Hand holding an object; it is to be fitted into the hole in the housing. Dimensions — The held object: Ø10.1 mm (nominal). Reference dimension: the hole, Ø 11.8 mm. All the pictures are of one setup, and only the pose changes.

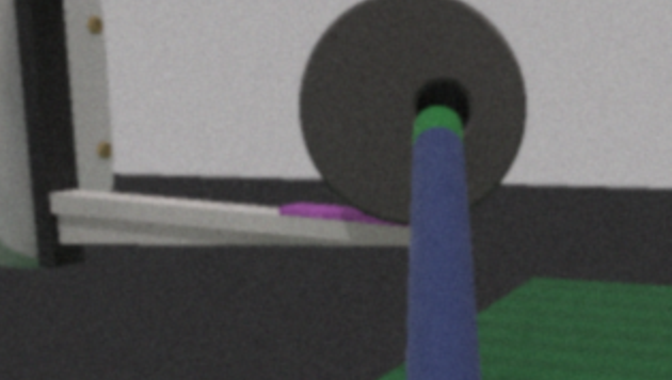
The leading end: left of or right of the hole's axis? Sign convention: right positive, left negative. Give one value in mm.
-1.0
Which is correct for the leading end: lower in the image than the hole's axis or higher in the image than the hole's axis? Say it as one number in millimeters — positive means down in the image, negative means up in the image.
+2.9
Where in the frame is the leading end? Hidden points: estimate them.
[437, 129]
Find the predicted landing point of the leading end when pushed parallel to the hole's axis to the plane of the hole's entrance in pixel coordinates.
[438, 126]

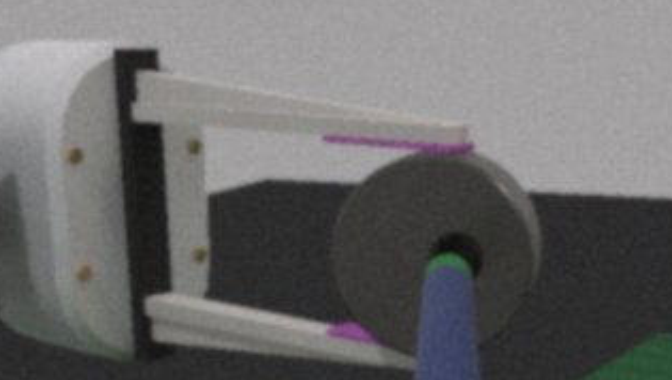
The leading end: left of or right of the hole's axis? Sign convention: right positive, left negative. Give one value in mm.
+1.8
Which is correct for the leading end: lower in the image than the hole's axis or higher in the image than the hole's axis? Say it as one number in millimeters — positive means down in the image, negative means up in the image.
-1.0
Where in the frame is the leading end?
[448, 276]
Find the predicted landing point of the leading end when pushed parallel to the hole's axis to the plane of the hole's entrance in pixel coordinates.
[464, 257]

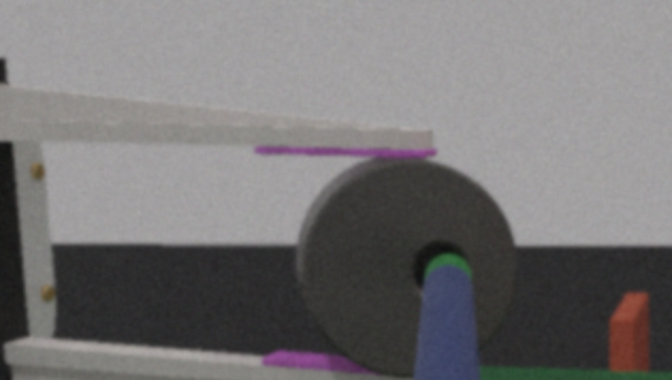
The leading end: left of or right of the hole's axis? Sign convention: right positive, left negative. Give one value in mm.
+0.2
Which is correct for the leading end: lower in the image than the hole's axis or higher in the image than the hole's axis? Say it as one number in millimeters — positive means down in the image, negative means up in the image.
-0.2
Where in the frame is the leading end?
[448, 276]
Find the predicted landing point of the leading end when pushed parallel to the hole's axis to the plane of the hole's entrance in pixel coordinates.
[441, 271]

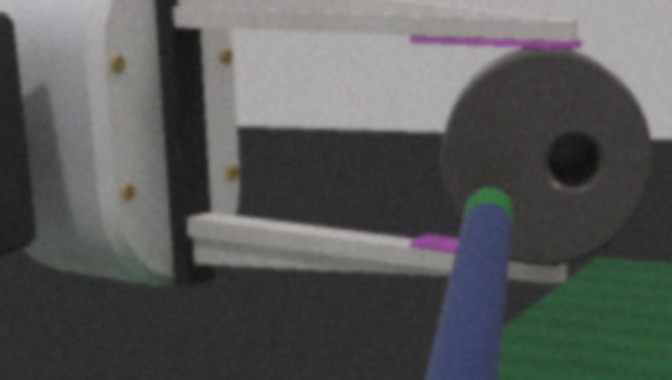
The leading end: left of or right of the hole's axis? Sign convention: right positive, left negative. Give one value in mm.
-19.5
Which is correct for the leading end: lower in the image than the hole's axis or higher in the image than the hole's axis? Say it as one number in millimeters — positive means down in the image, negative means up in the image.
+6.3
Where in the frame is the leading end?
[489, 210]
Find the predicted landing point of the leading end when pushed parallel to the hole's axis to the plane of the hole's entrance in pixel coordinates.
[489, 190]

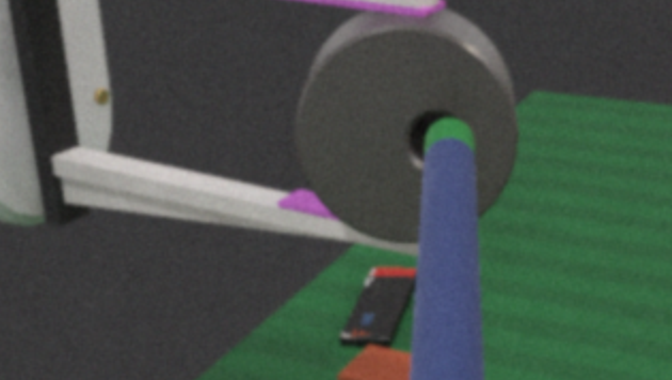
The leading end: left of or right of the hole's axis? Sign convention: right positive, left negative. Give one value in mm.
+2.9
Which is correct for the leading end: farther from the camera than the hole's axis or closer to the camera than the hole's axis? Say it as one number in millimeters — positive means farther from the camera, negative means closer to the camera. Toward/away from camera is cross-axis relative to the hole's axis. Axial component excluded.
-4.3
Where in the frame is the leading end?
[449, 141]
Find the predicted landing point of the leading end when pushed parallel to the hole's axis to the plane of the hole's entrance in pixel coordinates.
[449, 122]

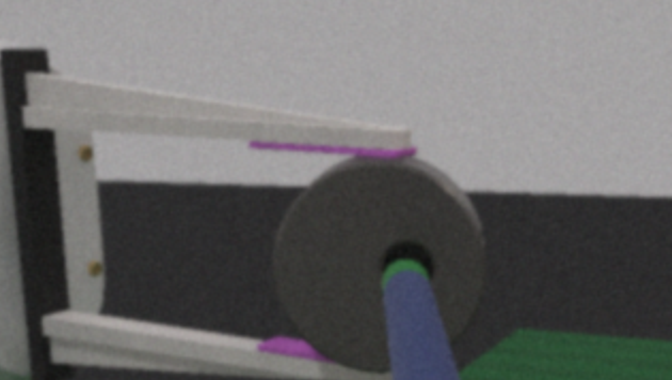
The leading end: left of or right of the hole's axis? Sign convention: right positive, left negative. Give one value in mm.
-0.1
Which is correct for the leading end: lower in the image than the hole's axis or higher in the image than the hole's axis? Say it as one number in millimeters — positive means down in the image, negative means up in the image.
-0.1
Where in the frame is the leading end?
[405, 282]
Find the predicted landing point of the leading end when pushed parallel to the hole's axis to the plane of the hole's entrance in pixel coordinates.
[407, 271]

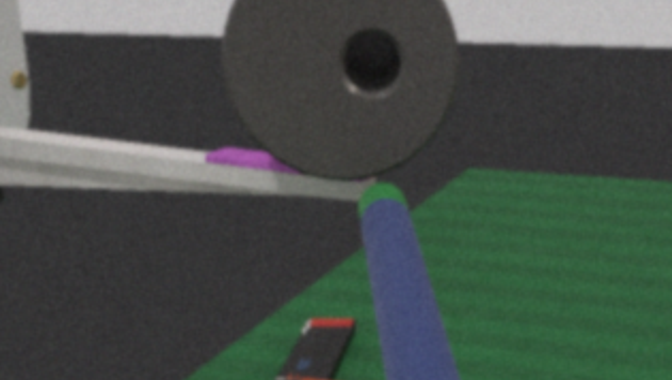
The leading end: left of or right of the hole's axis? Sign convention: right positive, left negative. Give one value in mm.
+1.4
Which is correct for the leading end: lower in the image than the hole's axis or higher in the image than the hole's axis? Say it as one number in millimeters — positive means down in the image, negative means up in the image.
+28.3
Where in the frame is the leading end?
[382, 205]
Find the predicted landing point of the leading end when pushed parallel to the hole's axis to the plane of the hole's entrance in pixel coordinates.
[382, 200]

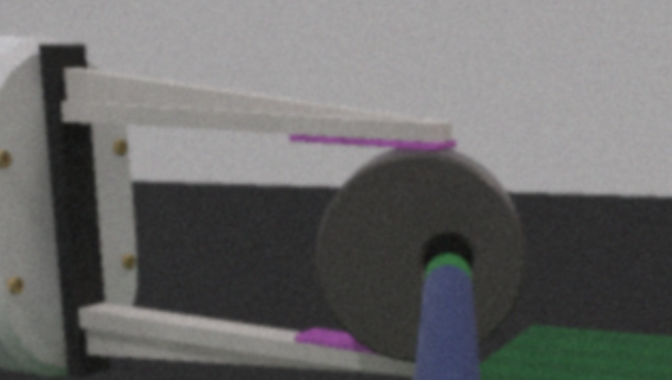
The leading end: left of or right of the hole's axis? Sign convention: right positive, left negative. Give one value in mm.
0.0
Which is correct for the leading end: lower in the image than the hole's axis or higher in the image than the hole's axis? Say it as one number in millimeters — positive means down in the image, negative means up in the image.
0.0
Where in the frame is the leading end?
[448, 276]
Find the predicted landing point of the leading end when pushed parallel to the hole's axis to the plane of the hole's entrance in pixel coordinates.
[448, 262]
